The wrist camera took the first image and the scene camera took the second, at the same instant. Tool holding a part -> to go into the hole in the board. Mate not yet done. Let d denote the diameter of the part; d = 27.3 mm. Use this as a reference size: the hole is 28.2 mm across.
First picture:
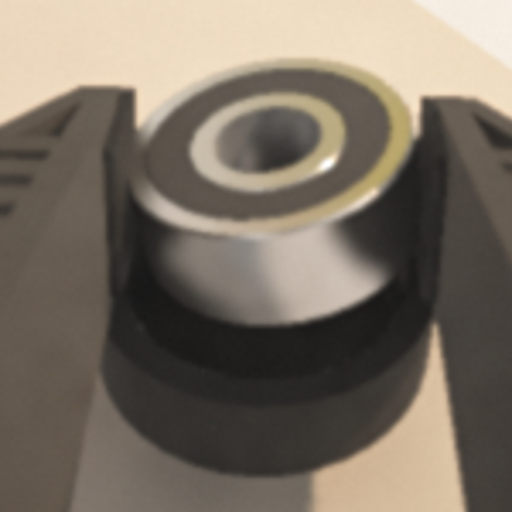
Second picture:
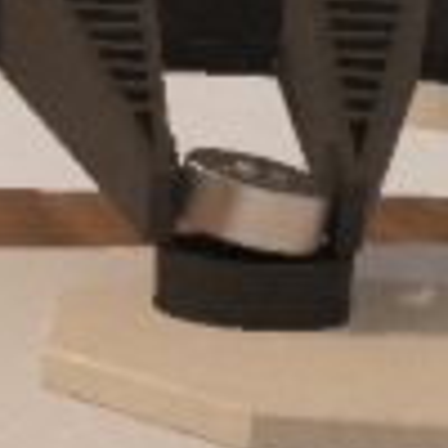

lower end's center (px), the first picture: (285, 224)
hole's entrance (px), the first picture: (265, 263)
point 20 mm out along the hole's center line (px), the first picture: (267, 111)
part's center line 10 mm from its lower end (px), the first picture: (268, 143)
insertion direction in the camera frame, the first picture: [-0.05, 0.69, 0.72]
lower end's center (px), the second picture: (245, 226)
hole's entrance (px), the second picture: (254, 248)
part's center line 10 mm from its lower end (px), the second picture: (259, 174)
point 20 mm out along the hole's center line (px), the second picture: (259, 141)
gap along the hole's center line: 4.4 mm
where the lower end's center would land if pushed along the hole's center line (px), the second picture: (244, 249)
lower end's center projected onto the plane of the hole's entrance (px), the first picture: (284, 254)
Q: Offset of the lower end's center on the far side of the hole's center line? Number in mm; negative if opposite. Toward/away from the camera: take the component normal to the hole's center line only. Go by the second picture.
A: -1.5
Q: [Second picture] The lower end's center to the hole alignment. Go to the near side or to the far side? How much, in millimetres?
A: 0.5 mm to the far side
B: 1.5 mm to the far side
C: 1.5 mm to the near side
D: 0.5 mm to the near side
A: B
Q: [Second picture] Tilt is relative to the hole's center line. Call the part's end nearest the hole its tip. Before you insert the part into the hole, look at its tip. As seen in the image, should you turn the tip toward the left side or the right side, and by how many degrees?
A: The right side, 11.0 degrees
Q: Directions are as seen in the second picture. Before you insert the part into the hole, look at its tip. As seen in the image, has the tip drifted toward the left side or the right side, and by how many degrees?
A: The left side, 11.0 degrees
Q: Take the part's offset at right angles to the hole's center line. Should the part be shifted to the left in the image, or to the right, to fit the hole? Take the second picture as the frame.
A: It should be shifted to the right.
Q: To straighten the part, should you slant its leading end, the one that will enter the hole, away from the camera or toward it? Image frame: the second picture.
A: toward
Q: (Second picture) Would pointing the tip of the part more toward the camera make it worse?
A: No
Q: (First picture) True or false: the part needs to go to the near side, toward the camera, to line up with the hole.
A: True
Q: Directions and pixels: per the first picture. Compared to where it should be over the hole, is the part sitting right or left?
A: right
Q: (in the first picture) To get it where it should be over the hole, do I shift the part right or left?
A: left
